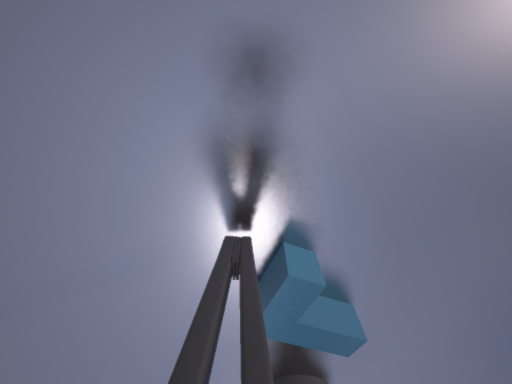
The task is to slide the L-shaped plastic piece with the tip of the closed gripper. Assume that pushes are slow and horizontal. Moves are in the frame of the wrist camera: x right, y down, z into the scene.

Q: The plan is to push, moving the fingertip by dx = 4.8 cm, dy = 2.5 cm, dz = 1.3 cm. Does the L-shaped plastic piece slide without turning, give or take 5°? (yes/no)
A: no

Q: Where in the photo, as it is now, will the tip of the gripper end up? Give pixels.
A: (302, 273)

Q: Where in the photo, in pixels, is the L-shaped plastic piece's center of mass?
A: (300, 307)

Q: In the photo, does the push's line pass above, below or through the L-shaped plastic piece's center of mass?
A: Above it

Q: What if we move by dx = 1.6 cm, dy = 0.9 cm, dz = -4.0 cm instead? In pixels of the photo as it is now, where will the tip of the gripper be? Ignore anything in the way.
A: (263, 281)

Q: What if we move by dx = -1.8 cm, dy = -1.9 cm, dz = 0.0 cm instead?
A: (212, 216)

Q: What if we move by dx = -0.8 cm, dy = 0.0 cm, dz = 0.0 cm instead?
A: (226, 244)
